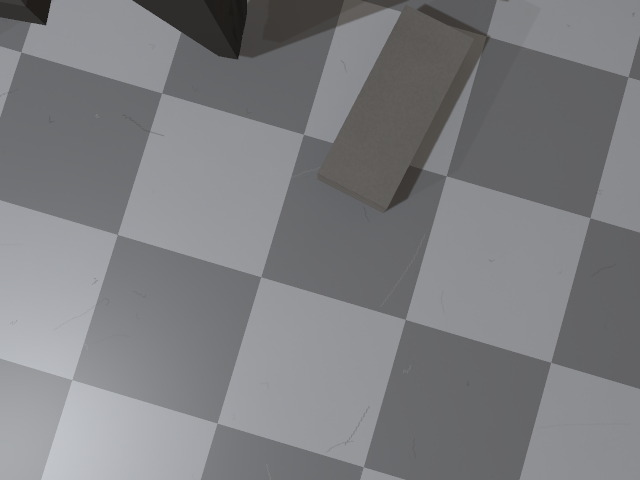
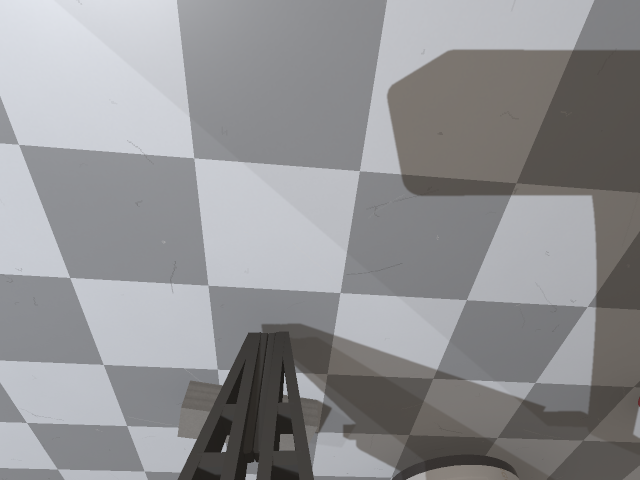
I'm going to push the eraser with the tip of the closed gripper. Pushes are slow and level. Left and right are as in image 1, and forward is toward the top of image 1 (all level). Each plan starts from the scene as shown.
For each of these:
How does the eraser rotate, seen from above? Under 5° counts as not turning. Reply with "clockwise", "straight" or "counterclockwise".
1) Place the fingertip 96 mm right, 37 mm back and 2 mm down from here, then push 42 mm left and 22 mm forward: counterclockwise
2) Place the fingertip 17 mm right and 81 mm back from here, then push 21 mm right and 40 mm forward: straight
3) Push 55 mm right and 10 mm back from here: clockwise
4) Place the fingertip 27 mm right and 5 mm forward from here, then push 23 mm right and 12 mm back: clockwise
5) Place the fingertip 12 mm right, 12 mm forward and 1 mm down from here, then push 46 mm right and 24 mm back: clockwise
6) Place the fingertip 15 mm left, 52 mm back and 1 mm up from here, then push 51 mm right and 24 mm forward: counterclockwise
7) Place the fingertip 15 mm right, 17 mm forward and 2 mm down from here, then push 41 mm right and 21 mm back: clockwise
